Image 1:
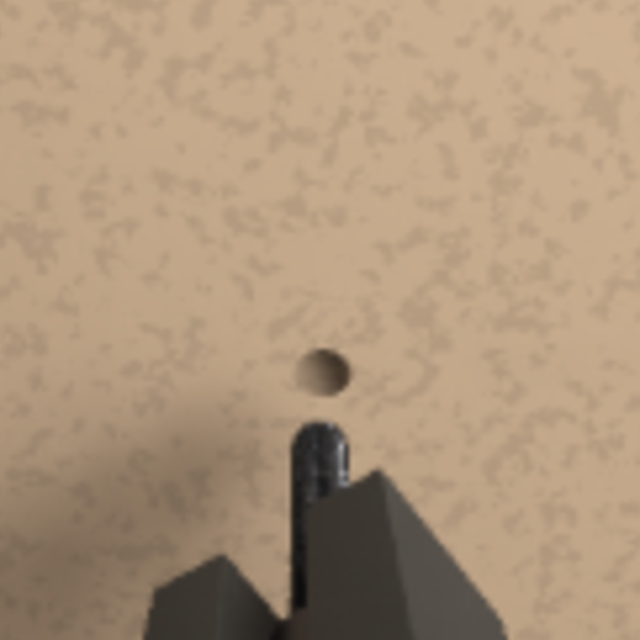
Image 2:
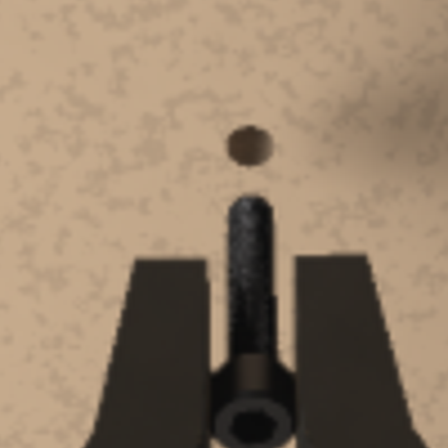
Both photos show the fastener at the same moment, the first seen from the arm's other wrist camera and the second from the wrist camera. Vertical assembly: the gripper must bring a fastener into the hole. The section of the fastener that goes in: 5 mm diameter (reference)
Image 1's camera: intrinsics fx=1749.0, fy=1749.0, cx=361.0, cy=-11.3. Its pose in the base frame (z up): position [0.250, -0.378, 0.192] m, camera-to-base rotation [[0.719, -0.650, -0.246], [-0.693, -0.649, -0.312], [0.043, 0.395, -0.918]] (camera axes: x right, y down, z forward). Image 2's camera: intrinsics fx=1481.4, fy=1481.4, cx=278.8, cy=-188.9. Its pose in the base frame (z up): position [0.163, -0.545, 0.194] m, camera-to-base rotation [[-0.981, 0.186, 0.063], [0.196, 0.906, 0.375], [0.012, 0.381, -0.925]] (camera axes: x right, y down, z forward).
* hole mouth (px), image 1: [322, 373]
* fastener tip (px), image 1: [319, 441]
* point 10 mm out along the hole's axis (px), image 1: [324, 441]
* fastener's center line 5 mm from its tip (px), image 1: [320, 478]
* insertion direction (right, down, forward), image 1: [-0.04, -0.40, 0.92]
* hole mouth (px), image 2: [250, 146]
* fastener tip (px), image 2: [250, 212]
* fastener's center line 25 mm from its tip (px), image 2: [252, 392]
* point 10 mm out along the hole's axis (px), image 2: [249, 202]
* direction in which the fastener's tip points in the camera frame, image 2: [-0.03, -0.39, 0.92]
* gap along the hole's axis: 10.7 mm
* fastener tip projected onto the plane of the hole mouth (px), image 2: [251, 151]
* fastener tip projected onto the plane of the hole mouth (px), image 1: [317, 369]
